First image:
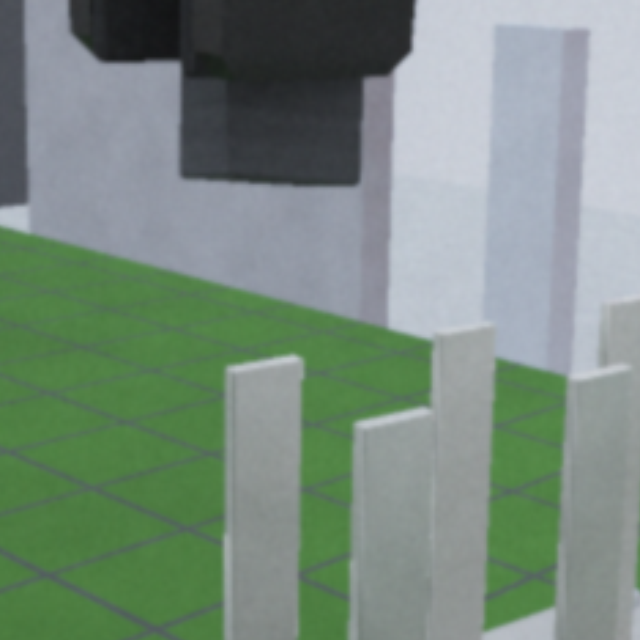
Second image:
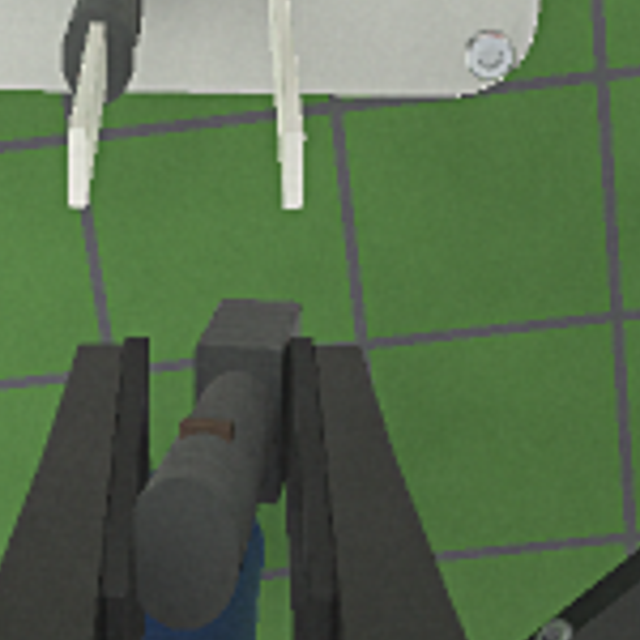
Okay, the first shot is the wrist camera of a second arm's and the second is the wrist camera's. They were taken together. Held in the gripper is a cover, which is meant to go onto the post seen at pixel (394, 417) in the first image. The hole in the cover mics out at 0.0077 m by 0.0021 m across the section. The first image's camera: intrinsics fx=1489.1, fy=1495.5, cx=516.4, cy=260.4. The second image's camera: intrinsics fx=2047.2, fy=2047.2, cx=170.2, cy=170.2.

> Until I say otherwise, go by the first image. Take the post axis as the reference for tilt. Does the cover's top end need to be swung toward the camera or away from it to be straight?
The top end needs to be swung toward the camera.

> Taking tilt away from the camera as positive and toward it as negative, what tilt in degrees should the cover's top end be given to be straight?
-12°

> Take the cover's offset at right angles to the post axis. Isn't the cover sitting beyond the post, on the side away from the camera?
No

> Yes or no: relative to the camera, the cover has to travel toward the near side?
No

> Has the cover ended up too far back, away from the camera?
No

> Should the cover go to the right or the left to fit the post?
It should go to the right.
